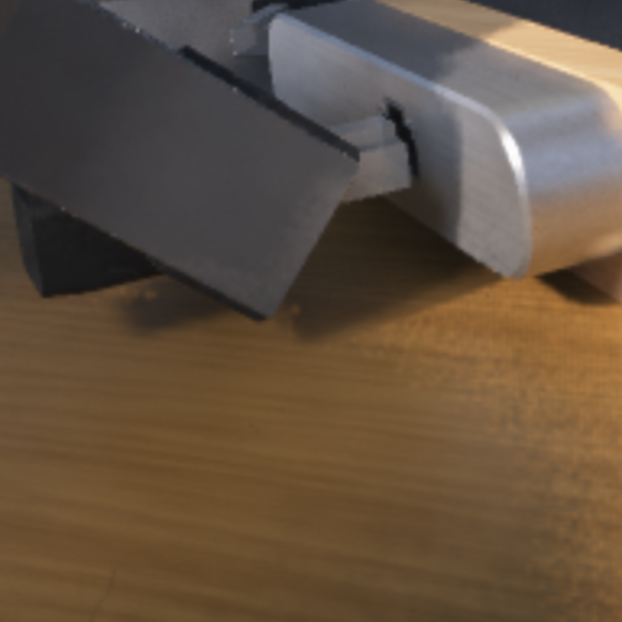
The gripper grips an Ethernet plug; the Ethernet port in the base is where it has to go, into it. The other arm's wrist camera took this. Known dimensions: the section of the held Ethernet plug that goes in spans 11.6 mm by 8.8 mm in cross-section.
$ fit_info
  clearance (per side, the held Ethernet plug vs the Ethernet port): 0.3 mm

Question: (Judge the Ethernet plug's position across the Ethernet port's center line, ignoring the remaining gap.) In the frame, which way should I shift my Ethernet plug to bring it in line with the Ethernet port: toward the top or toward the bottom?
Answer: top
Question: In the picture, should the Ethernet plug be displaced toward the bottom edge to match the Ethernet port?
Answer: No
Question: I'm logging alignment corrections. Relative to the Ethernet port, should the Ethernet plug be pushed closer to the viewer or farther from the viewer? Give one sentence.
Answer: It should be pushed farther from the viewer.
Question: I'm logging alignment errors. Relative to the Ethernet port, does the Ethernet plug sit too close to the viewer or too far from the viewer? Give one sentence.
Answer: It sits too close to the viewer.
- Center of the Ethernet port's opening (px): (399, 144)
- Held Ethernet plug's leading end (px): (393, 154)
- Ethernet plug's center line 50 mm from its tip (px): (59, 232)
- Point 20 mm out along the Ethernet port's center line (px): (272, 173)
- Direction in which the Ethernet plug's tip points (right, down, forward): [0.94, -0.18, 0.30]
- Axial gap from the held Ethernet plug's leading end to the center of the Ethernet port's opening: 2 mm
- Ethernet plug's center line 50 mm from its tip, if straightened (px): (59, 232)
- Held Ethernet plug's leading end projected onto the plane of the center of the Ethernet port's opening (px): (407, 151)
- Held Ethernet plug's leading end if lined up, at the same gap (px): (385, 147)
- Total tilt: 0°
